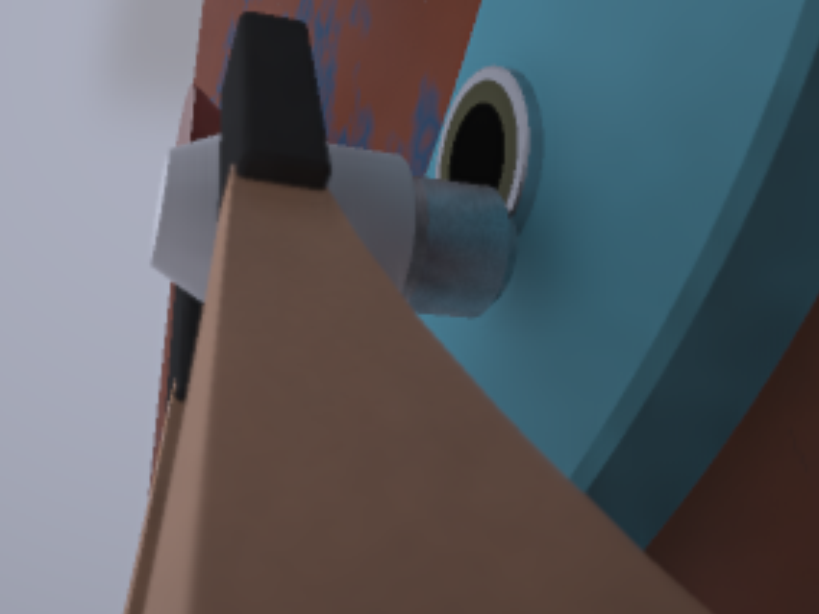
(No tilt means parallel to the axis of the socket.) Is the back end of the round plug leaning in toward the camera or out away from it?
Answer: away
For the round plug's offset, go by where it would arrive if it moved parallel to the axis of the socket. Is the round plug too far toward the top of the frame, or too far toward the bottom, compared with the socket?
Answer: Too far toward the bottom
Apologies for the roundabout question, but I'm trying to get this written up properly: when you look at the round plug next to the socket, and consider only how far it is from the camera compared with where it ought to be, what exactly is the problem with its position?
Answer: It's too close to the camera
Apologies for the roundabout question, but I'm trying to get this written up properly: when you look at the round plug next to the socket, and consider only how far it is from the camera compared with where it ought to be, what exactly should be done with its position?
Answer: Move it farther from the camera
